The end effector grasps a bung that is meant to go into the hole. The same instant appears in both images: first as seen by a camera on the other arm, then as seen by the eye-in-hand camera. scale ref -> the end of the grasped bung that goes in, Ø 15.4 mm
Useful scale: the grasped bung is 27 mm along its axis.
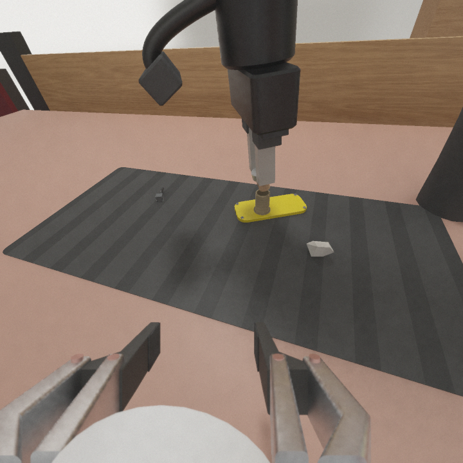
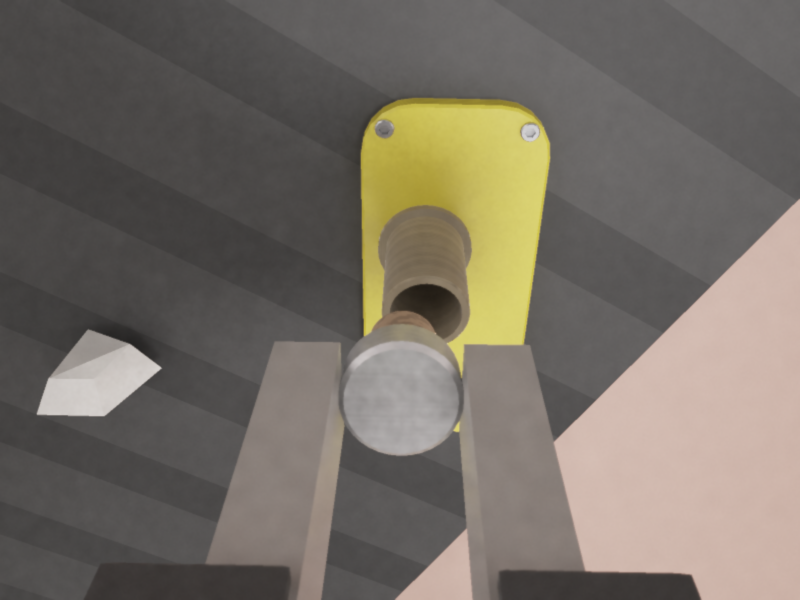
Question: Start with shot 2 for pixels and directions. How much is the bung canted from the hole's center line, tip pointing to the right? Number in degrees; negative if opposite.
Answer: -0.4
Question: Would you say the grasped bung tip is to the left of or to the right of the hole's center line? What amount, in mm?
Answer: left, 4.8 mm
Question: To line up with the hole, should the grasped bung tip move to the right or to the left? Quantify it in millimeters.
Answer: right, 4.8 mm
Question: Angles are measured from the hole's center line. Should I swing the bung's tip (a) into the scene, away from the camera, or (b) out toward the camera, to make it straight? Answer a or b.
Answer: b
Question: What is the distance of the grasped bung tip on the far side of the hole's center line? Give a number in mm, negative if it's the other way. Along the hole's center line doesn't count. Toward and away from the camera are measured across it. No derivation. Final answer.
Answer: 0.4
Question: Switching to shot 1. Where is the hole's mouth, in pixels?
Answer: x=262, y=192
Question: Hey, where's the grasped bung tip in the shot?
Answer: x=264, y=188
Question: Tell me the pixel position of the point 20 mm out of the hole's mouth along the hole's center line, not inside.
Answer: x=263, y=179
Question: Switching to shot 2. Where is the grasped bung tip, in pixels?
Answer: x=402, y=343
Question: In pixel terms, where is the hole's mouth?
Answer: x=425, y=314
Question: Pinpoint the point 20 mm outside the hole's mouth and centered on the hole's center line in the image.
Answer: x=426, y=373
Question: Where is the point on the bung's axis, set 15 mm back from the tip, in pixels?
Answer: x=401, y=373
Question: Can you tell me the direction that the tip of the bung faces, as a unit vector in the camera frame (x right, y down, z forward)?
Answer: [0.01, -0.31, 0.95]
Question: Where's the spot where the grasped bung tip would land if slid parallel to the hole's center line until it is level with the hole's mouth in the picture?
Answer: x=403, y=315
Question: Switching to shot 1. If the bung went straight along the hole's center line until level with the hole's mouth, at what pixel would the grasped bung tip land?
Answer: x=264, y=194
